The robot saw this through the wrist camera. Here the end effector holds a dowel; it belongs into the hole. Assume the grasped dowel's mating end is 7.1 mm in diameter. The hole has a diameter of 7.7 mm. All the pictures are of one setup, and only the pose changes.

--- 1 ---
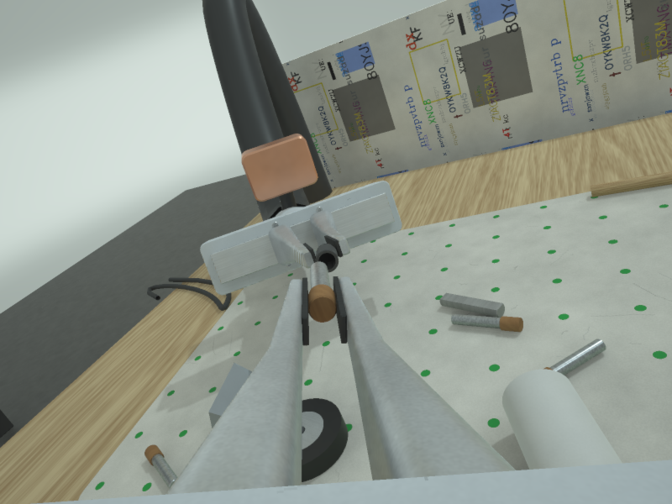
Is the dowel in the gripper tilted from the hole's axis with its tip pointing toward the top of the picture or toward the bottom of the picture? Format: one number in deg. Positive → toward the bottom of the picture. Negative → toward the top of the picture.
-6
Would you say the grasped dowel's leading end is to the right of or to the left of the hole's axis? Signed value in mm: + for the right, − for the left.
-3.6
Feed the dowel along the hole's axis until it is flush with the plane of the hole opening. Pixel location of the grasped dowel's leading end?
(319, 262)

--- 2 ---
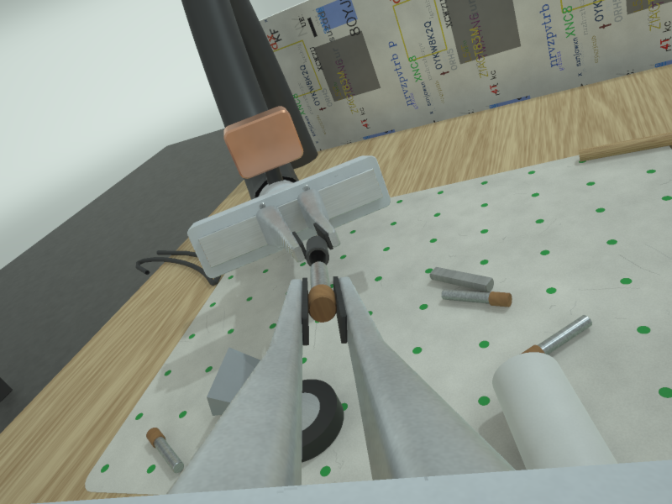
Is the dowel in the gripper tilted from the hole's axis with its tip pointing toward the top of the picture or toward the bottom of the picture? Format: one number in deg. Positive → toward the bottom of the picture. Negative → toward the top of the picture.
0
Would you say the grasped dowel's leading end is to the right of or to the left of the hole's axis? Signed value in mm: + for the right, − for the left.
0.0
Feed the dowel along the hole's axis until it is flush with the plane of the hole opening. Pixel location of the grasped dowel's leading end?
(317, 258)

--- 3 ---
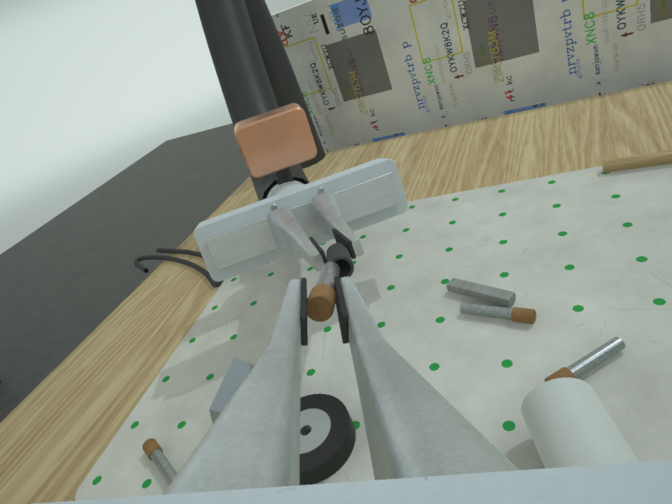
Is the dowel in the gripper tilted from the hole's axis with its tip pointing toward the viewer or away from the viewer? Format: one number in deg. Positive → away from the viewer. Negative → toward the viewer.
2
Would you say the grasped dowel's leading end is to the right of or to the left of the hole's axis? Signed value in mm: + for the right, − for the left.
-4.2
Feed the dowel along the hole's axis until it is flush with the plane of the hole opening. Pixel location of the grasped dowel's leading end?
(331, 269)

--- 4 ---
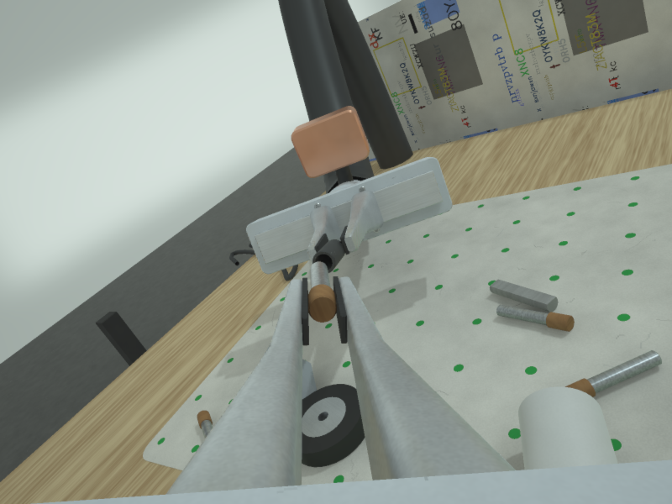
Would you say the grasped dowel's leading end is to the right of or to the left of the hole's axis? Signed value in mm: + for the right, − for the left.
1.2
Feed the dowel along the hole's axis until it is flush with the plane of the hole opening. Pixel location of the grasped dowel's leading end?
(326, 261)

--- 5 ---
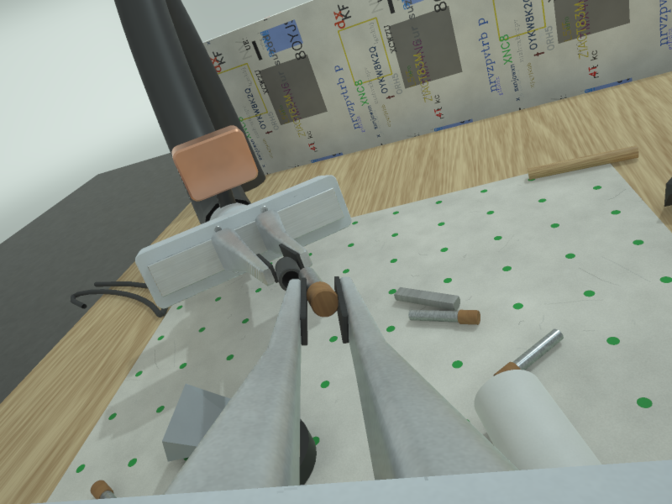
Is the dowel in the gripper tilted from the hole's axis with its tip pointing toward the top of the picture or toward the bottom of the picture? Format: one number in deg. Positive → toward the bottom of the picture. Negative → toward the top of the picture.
2
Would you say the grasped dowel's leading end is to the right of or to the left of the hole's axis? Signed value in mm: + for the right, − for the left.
6.2
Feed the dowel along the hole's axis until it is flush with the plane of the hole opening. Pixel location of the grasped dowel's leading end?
(306, 273)

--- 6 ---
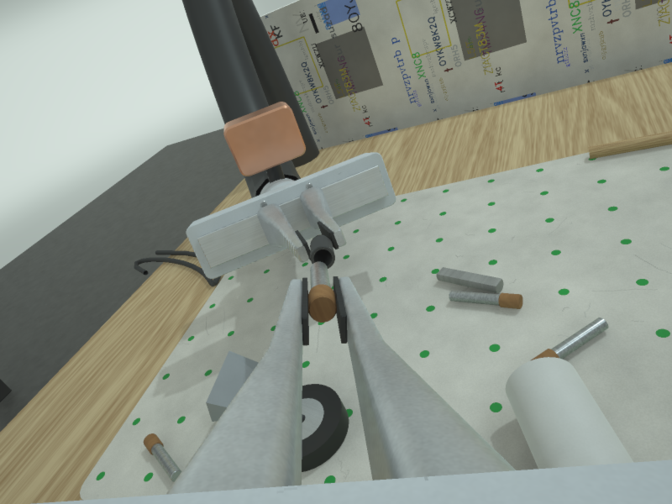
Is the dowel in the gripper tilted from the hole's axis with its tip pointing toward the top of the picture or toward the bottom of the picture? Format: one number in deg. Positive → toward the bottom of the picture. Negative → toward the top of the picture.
0
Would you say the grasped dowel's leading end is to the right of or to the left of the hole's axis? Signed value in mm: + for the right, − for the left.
-1.9
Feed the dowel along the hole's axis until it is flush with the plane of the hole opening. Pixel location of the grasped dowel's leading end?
(318, 264)

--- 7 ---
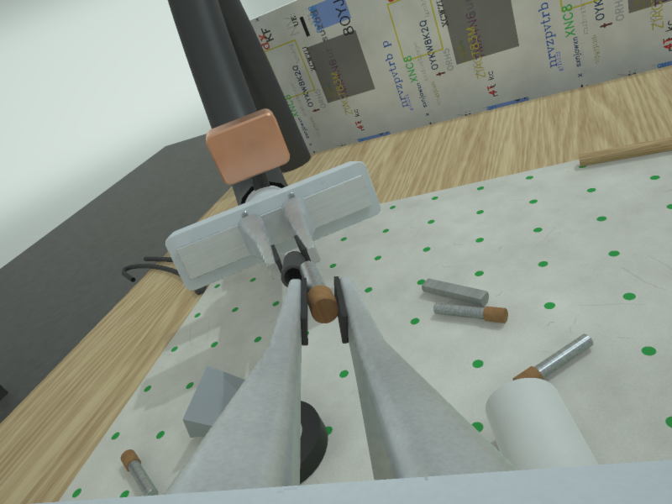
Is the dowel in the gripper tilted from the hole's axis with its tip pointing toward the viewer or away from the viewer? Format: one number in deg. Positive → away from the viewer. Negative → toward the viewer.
-1
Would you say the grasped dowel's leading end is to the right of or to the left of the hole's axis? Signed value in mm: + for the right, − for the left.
5.9
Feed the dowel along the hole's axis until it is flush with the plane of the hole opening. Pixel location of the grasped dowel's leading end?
(308, 268)

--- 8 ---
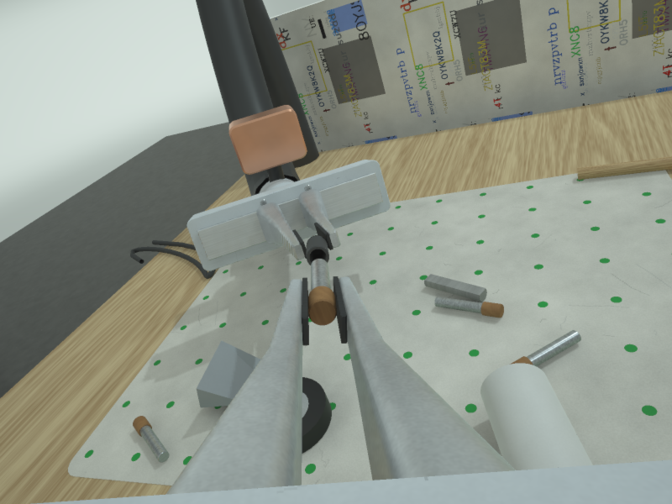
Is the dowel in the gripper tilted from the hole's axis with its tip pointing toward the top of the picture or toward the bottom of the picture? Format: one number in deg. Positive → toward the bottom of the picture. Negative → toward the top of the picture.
-3
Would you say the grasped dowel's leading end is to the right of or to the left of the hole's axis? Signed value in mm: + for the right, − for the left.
0.1
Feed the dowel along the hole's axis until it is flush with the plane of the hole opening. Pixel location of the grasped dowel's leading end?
(318, 253)
